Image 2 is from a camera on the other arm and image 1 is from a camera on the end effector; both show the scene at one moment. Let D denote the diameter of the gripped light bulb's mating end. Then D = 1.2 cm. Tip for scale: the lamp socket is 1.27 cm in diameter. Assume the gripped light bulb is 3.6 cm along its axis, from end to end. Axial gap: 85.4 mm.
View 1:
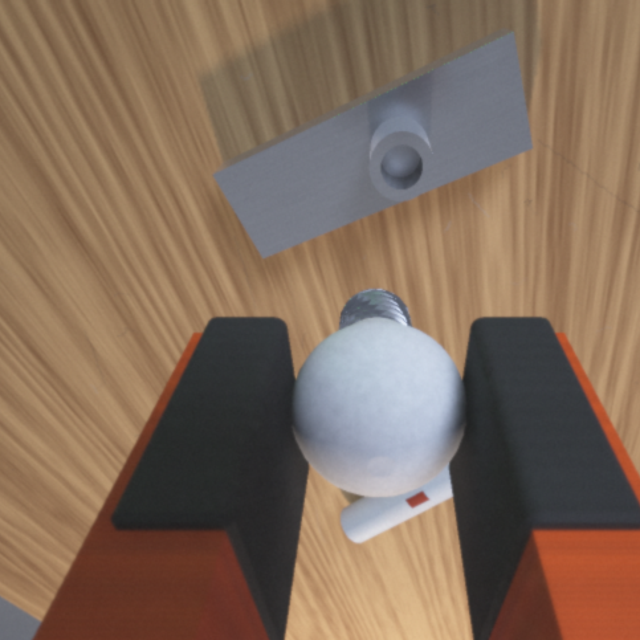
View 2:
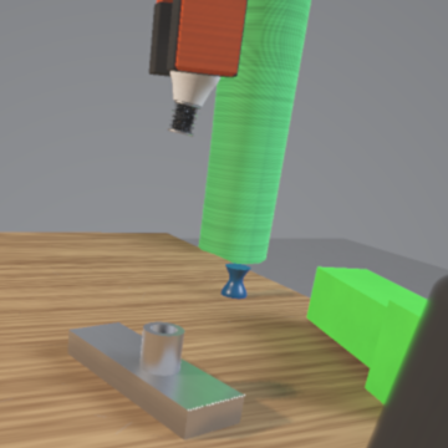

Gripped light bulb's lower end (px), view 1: [375, 321]
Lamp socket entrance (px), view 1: [401, 167]
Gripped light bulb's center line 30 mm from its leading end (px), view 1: [379, 432]
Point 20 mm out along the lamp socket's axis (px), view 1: [404, 190]
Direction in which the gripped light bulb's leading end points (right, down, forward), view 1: [-0.03, -0.56, 0.83]
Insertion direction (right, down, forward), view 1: [0.00, -0.67, 0.74]
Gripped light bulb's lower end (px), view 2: [180, 133]
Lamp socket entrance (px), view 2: [163, 328]
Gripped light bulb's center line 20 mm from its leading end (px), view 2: [192, 82]
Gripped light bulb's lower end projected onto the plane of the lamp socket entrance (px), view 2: [160, 323]
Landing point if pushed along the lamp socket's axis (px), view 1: [376, 167]
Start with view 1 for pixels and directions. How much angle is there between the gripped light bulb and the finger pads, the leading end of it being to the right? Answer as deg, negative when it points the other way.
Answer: -1
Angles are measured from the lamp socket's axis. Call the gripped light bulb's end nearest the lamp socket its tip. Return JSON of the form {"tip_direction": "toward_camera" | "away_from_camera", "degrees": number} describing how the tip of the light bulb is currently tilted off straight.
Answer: {"tip_direction": "away_from_camera", "degrees": 8}
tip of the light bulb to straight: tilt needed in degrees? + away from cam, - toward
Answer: -8°
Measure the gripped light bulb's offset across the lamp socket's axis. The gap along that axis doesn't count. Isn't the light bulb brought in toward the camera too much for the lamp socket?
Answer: Yes
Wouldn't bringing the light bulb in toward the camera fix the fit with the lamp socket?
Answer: No
